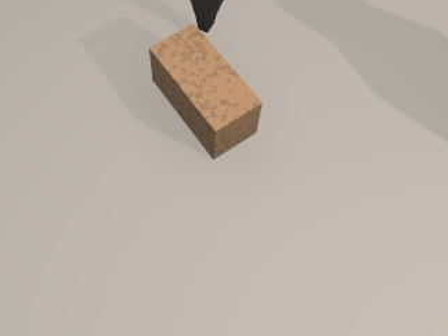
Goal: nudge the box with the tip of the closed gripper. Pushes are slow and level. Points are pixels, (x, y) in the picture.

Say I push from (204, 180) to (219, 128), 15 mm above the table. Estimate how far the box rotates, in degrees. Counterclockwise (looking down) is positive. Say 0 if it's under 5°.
12
